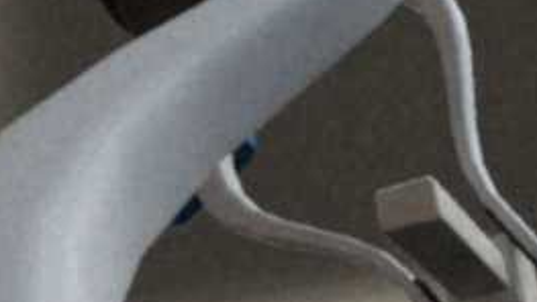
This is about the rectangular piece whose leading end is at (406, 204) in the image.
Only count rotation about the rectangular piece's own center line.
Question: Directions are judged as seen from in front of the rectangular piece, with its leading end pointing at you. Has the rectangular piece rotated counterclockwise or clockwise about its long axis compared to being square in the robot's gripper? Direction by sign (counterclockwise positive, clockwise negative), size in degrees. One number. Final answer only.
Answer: -28

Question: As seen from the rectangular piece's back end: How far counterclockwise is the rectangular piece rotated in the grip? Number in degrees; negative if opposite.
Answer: 28

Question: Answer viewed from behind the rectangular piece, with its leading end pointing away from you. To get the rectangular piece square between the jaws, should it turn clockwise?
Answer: Yes

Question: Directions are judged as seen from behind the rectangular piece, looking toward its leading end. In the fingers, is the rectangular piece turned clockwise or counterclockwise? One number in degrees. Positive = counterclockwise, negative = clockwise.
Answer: 28
